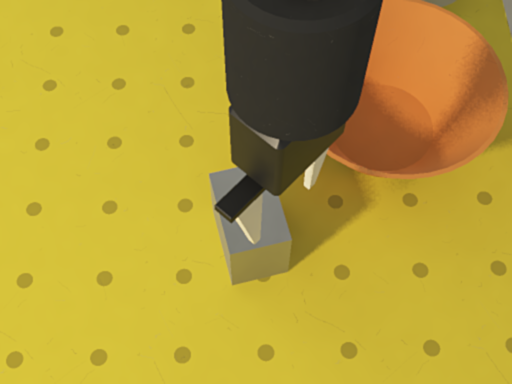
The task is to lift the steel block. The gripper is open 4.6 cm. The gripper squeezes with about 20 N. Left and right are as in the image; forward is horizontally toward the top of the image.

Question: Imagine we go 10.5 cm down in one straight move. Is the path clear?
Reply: No.
